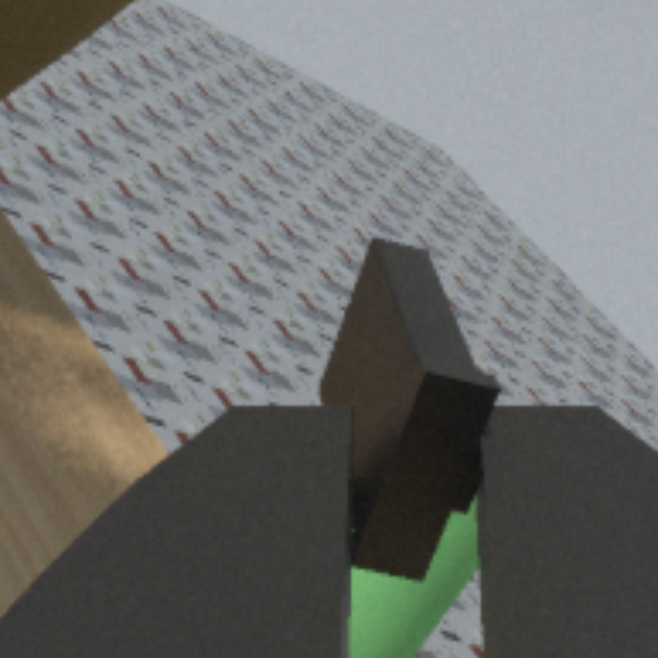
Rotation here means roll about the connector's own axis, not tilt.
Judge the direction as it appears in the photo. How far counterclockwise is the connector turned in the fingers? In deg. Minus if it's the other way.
-19
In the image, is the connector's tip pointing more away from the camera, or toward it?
away
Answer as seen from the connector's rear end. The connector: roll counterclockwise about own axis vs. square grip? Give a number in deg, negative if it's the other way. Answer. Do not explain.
-19
